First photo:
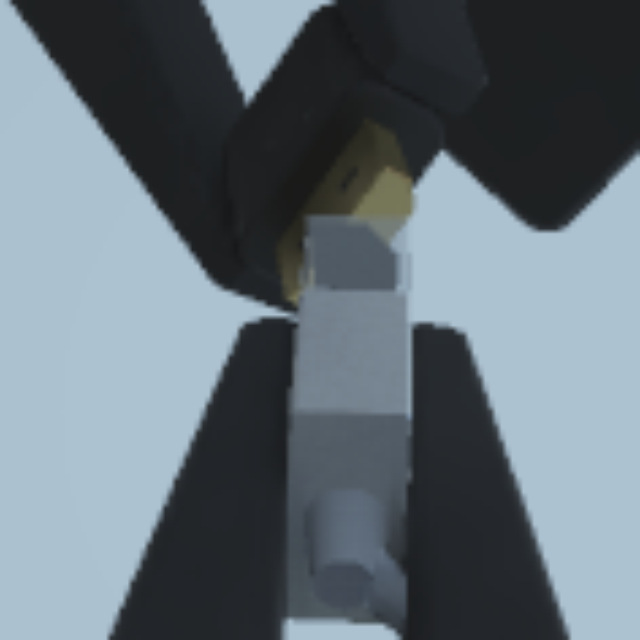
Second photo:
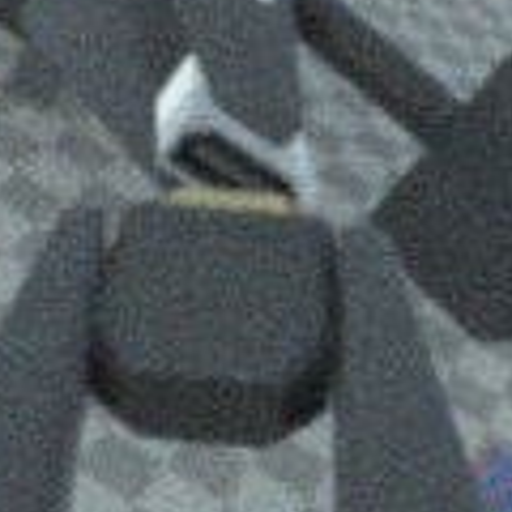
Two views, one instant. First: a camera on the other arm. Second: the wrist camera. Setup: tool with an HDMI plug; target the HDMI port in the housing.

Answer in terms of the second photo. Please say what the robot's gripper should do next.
Tilt the HDMI plug's back end 7° to the right and 6° toward the viewer, pivoting on its tip. Twist it 32° clockwise, as seen from its back end. Shift the HDMI plug 1 mm to the right and 1 mm away from the viewer. Then guide it straight in.
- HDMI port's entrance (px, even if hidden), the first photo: (354, 316)
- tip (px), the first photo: (358, 246)
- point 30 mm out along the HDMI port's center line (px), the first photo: (361, 135)
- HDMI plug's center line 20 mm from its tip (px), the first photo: (324, 139)
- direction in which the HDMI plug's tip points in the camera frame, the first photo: [0.18, 0.56, -0.81]
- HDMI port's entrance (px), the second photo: (239, 177)
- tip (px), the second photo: (232, 211)
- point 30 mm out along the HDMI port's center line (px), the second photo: (255, 287)
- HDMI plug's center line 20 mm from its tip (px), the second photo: (216, 317)
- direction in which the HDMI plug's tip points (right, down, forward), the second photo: [0.06, -0.48, 0.87]
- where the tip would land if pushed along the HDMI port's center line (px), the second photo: (227, 169)
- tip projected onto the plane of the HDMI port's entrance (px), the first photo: (354, 334)
